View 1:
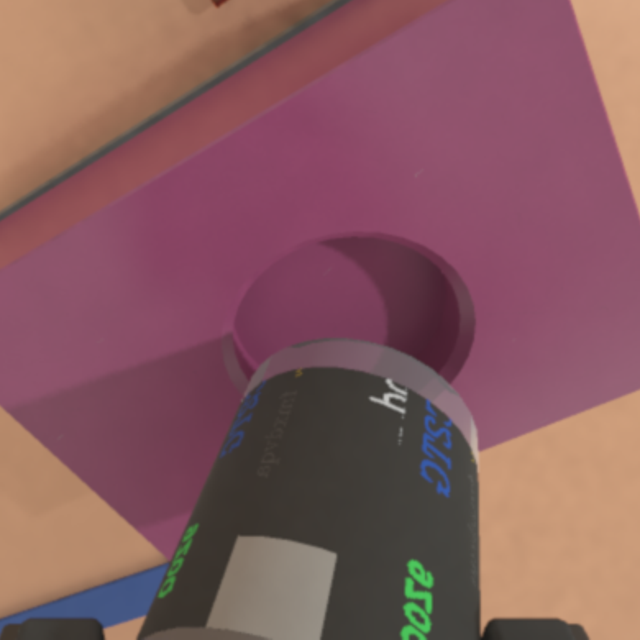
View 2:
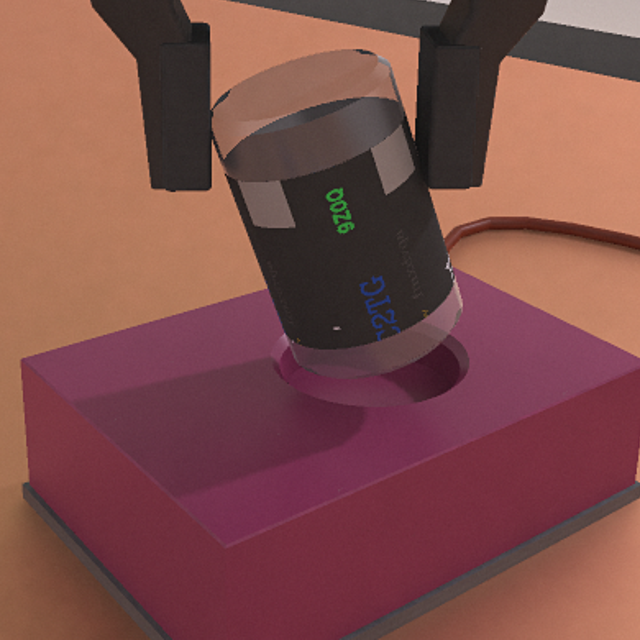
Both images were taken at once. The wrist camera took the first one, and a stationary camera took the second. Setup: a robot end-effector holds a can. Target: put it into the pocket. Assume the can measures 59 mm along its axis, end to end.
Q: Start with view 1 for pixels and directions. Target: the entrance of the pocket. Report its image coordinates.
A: (347, 342)
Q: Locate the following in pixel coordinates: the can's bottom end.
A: (356, 421)
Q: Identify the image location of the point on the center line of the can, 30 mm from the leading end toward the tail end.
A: (320, 589)
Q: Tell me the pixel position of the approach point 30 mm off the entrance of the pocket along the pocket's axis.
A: (385, 483)
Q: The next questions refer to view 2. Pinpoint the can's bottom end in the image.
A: (379, 332)
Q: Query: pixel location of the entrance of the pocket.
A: (370, 356)
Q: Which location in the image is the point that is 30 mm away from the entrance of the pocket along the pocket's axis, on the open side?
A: (375, 233)
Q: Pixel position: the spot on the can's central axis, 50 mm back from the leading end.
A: (308, 123)
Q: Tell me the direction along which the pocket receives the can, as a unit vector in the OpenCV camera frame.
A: [-0.04, 0.94, 0.34]
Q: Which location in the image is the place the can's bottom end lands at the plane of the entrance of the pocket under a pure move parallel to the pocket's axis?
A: (377, 374)
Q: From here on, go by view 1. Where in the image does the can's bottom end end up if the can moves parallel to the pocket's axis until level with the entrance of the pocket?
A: (345, 379)
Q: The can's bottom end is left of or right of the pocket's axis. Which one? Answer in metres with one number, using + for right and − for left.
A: -0.0019
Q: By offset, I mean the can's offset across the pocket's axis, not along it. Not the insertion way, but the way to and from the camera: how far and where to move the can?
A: 8.4 mm closer to the camera
